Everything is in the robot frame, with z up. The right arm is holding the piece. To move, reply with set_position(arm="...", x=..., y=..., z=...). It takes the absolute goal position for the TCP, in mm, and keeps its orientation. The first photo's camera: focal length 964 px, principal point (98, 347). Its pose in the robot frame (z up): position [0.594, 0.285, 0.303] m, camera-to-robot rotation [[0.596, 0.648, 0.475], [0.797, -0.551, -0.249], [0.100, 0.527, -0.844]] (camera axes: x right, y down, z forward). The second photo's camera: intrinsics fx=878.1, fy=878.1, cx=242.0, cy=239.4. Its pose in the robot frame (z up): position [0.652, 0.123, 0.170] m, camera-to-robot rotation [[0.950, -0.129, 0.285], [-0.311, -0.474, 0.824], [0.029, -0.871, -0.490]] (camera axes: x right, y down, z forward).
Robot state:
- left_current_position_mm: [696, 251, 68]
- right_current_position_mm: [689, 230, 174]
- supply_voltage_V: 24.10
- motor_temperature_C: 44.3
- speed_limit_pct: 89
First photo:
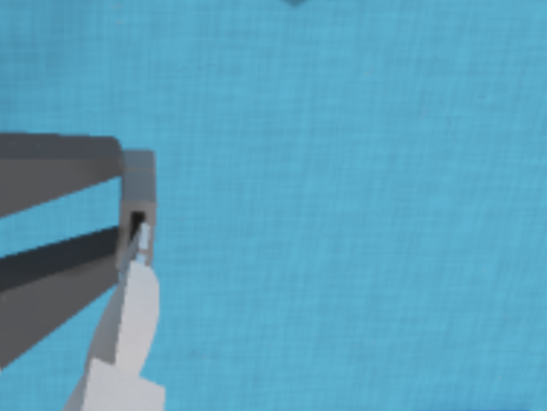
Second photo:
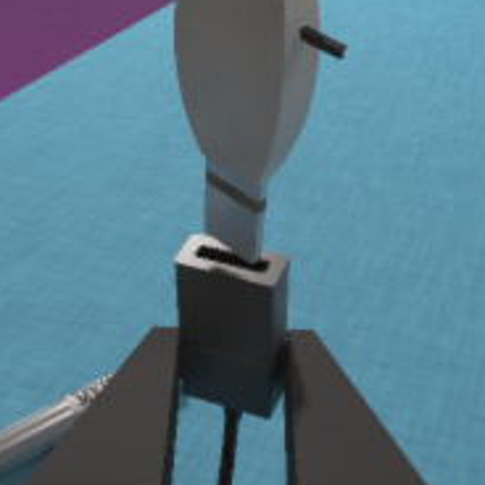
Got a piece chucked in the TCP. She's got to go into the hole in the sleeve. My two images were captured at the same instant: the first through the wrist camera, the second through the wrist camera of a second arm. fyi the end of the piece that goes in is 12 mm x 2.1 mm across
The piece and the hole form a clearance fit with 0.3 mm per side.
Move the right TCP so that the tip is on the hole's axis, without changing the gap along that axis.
set_position(arm="right", x=689, y=230, z=174)
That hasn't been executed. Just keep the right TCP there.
set_position(arm="right", x=689, y=230, z=174)
